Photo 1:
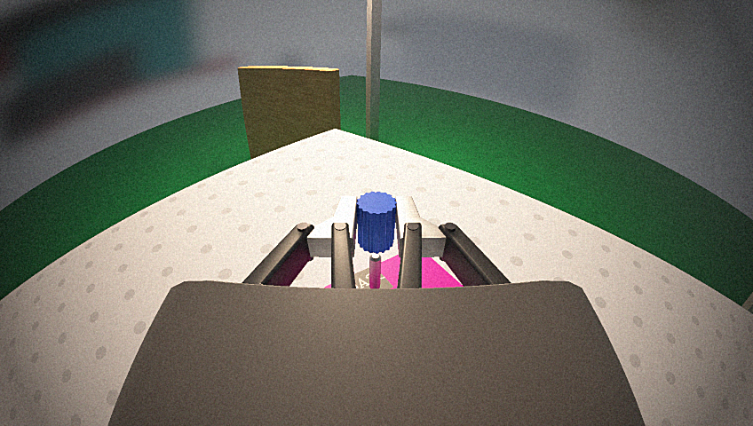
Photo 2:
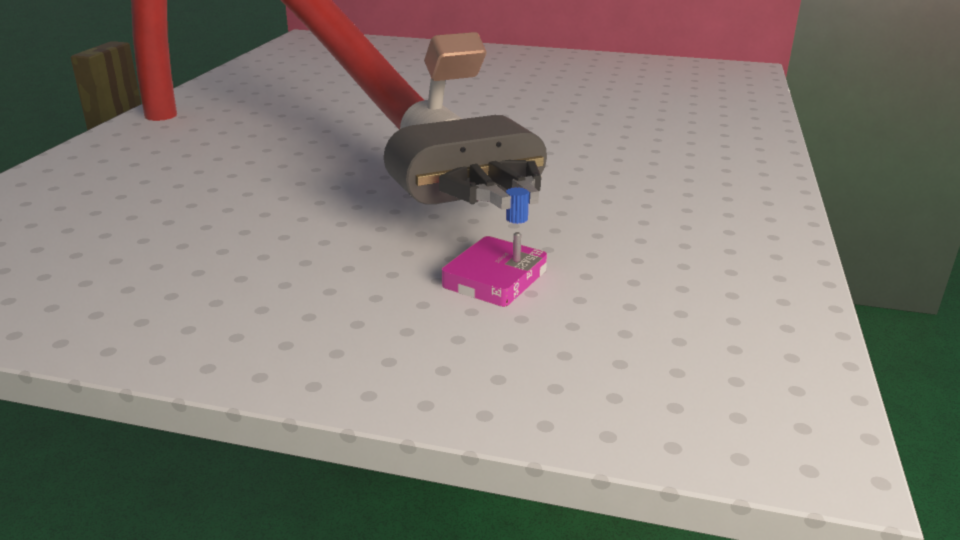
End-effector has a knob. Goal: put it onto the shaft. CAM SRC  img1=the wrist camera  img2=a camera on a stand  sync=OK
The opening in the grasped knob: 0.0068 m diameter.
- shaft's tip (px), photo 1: (375, 255)
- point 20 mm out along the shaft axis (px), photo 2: (518, 210)
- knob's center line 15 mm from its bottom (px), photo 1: (376, 217)
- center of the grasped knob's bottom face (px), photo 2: (516, 219)
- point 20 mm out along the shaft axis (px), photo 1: (376, 225)
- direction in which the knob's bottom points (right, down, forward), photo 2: [0.01, 0.89, 0.45]
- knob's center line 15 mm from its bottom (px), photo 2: (517, 202)
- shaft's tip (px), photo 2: (517, 232)
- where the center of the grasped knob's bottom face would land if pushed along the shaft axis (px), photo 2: (516, 232)
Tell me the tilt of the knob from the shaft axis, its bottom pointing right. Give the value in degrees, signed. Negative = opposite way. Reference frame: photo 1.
-0.1
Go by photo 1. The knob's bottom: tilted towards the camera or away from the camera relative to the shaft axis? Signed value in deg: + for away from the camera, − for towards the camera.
1.9
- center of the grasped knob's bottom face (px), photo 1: (375, 241)
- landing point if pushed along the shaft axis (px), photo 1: (375, 257)
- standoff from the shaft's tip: 11.6 mm
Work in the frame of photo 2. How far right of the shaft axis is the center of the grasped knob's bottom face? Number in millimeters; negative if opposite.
-0.8
